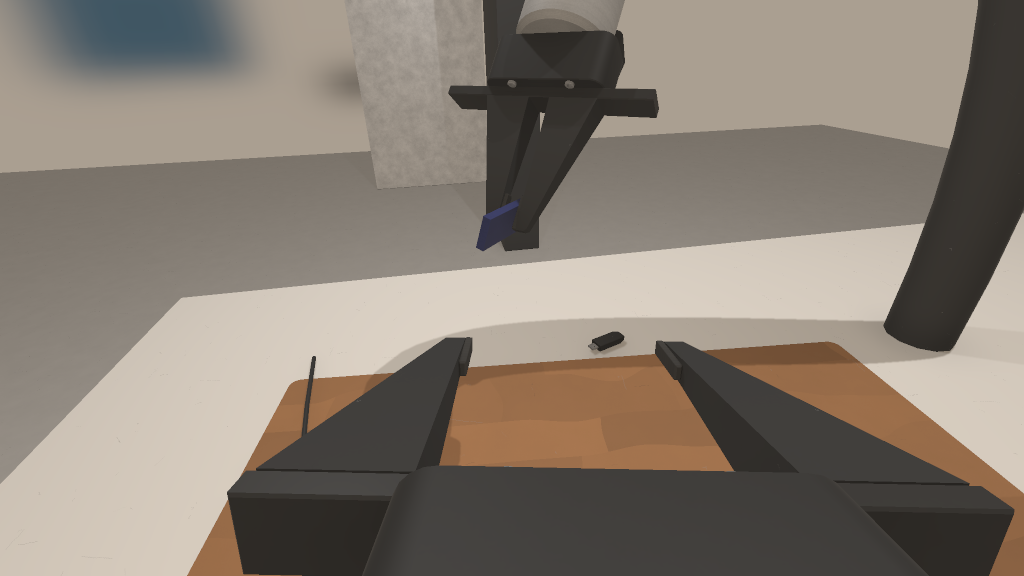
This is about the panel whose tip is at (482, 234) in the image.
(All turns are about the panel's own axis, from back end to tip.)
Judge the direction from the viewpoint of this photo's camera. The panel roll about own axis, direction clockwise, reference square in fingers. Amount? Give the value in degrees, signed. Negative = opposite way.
16.2

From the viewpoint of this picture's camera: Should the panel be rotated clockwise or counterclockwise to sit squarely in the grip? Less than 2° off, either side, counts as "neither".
Counterclockwise

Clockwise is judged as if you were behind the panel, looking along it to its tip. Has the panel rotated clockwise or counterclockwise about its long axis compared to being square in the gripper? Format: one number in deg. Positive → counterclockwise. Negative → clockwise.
16.2
